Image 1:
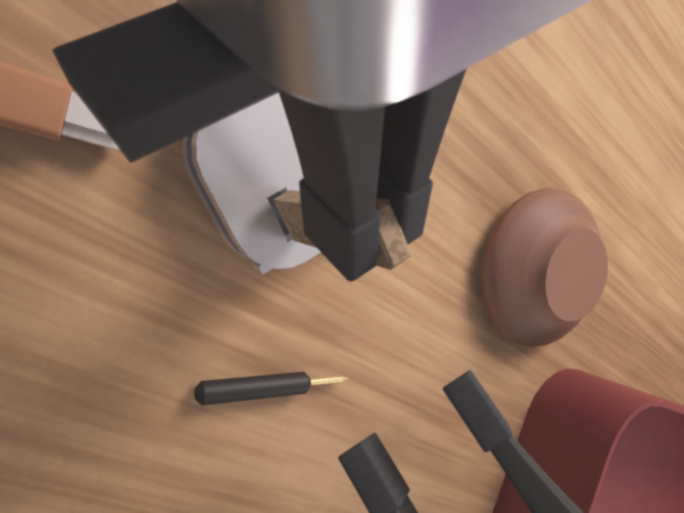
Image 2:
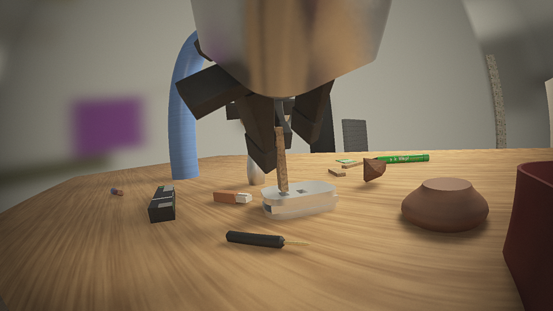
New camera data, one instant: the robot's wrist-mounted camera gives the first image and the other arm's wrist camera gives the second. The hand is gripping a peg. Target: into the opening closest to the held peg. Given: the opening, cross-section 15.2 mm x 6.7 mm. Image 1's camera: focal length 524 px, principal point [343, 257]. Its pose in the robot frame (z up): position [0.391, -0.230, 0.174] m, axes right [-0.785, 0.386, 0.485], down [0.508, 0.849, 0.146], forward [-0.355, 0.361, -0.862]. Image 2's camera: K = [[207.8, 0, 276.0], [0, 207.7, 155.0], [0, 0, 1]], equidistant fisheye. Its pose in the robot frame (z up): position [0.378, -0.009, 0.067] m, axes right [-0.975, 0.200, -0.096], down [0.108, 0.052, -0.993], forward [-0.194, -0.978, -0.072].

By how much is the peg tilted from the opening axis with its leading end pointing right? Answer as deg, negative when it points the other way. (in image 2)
0.1
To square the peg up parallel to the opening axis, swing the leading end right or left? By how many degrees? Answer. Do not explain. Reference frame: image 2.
left, 0.1°
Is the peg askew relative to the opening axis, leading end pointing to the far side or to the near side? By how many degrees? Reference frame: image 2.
0.0°
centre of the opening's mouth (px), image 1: [286, 214]
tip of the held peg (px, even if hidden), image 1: [290, 215]
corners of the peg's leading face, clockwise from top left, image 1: [275, 200], [288, 193], [305, 229], [293, 237]
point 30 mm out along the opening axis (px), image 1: [329, 223]
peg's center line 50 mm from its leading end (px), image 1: [375, 232]
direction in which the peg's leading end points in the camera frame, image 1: [-0.48, -0.15, 0.86]
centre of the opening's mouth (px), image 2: [283, 193]
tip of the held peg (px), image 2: [283, 190]
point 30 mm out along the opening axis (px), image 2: [280, 161]
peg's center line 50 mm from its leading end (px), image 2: [278, 135]
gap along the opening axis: 3.1 mm
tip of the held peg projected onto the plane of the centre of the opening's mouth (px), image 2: [283, 193]
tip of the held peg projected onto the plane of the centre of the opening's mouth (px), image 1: [286, 214]
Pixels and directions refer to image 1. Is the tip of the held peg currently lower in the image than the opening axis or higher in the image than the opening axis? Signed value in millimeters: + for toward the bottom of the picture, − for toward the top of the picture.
-0.1
